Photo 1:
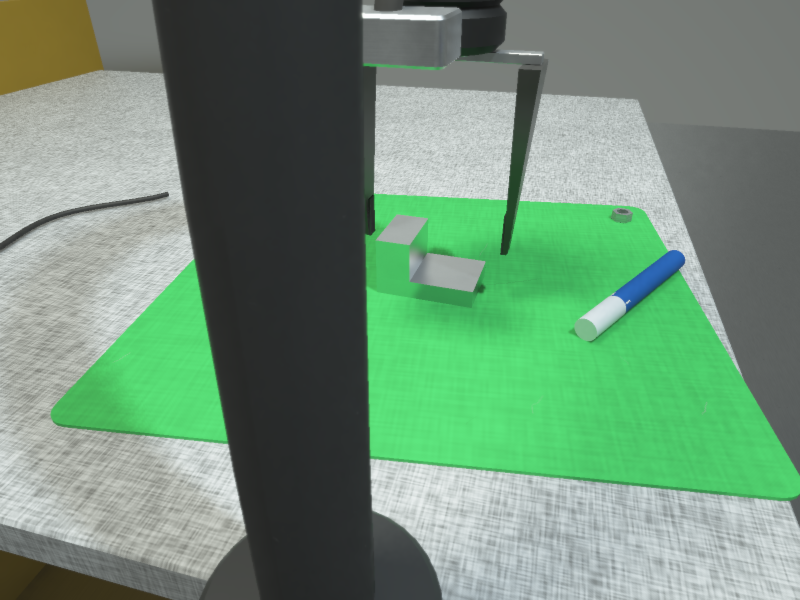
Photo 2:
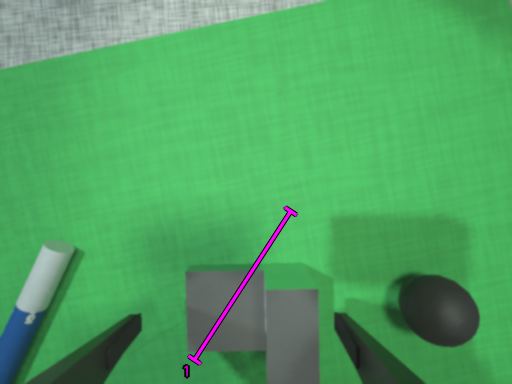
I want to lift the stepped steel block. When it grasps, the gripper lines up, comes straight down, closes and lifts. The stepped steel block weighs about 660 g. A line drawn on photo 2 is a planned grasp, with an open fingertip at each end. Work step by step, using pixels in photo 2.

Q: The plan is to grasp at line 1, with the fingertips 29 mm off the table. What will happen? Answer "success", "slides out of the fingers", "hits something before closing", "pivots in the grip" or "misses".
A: Open fingertips: (194, 359) and (290, 211)
Way in: clear.
Between the pads: nothing. They close 4 mm to the side of it.
Answer: misses
